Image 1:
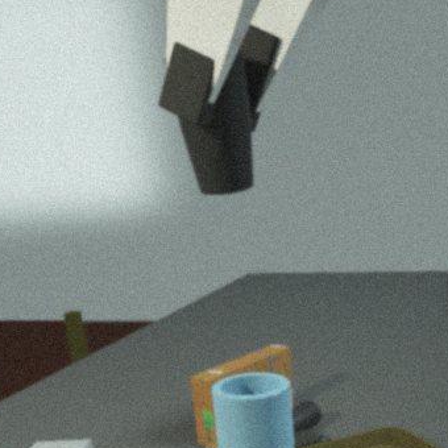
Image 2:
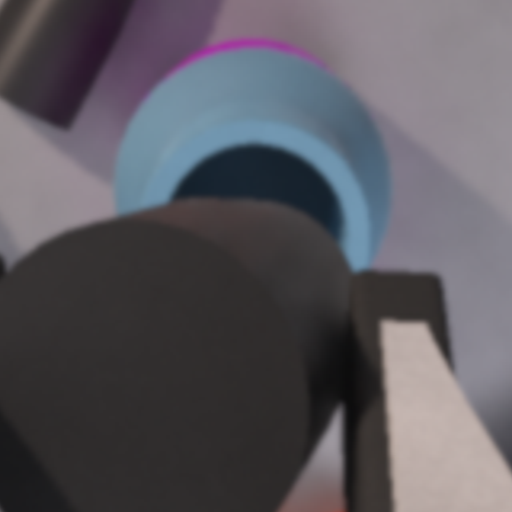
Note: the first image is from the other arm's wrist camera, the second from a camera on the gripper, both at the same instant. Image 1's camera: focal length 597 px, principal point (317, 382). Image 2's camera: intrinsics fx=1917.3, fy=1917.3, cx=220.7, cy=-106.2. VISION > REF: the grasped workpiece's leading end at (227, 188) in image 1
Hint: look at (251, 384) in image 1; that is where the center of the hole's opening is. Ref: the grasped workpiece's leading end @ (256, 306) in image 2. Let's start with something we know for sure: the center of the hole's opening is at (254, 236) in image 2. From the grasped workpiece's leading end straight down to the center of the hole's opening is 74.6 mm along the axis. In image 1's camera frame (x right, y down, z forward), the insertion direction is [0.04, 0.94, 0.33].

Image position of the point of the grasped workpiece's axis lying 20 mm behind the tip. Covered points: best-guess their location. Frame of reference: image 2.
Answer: (205, 345)
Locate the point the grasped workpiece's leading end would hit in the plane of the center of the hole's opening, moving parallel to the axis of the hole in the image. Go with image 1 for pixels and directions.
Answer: (244, 384)
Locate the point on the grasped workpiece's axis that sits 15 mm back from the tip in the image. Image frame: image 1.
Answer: (219, 143)
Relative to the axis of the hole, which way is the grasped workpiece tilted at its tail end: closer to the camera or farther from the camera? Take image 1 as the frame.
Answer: closer
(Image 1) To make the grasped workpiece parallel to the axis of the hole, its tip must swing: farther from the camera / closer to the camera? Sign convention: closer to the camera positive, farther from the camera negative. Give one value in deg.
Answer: 11
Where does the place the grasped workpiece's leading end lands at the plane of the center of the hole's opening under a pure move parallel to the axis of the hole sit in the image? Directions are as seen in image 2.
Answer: (254, 215)
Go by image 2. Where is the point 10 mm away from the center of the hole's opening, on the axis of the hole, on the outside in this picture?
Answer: (254, 246)
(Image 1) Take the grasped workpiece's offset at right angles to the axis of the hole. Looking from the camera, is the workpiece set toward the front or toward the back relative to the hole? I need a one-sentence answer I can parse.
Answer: It is set toward the back.
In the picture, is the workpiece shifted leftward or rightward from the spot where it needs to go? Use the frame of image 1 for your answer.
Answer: It's shifted leftward.
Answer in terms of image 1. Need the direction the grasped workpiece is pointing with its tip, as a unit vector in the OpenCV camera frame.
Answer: [0.10, 0.85, 0.51]
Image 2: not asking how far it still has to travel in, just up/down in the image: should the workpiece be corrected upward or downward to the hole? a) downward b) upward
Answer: a
